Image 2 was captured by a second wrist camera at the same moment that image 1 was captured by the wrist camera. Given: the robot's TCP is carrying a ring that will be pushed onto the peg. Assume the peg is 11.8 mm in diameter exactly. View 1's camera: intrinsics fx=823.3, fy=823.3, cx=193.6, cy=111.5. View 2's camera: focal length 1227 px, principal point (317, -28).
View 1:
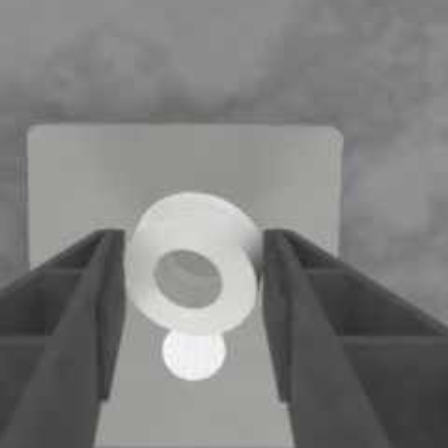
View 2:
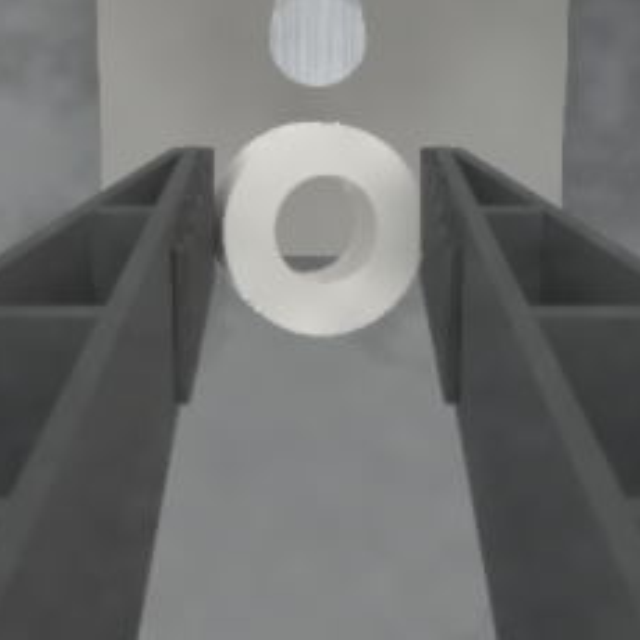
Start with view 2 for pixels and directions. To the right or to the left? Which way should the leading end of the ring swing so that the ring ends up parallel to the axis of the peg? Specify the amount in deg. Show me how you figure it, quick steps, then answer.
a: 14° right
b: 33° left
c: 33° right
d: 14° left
Leading end at (307, 221)
10 mm back along its center line: (328, 229)
If it were straight, that would be at (306, 253)
The difference has a component of 21.1 px to the right
At about 8.79 px/mm, that's 21.1 / 8.79 = 2.4 mm
Its rear end leans asin(2.4 / 10) = 14° that way, so its leading end points to the left
Final answer: a

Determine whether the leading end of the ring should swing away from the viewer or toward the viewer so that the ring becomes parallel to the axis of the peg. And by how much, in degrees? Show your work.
Leading end at (307, 221)
10 mm back along its center line: (328, 229)
If it were straight, that would be at (306, 253)
The difference has a component of 22.0 px toward the viewer
At about 8.34 px/mm, that's 22.0 / 8.34 = 2.6 mm
Its rear end leans asin(2.6 / 10) = 15° that way, so its leading end points away from the viewer
Final answer: 15° toward

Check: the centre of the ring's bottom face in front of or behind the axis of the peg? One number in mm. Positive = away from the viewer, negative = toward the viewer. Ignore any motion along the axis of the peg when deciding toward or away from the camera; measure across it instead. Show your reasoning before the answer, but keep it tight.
View 2: leading end at (307, 221), peg at (317, 39)
View 1: leading end at (200, 249), peg at (193, 350)
Let g be the gap along the axis, d the offset away from view 2's camera, and s the offset to the right in view 2
s ≈ -0.9 mm
In view 2 it looks 22.0 mm out along the axis: 0.22 g + 0.97 d + 0.01 s = 22.0
In view 1 it looks -17.6 mm out along the axis: 0.44 g - 0.9 d - 0.01 s = -17.6
Solving: g = 4.4 mm, d = 21.7 mm
Final answer: +21.7

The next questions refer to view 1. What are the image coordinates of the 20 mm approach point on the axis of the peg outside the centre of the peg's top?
(193, 405)

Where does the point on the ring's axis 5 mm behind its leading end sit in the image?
(193, 265)

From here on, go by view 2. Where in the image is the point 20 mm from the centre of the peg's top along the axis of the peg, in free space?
(317, 81)

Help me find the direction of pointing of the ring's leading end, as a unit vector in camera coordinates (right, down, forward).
[-0.24, 0.10, 0.96]

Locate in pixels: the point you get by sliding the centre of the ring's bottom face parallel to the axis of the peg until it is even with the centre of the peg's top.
(307, 208)

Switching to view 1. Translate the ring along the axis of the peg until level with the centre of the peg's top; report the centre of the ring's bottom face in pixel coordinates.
(200, 241)

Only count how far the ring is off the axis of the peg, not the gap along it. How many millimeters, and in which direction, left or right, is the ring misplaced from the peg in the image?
1.4 mm, right

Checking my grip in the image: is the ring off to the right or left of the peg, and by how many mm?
Right, 1.4 mm
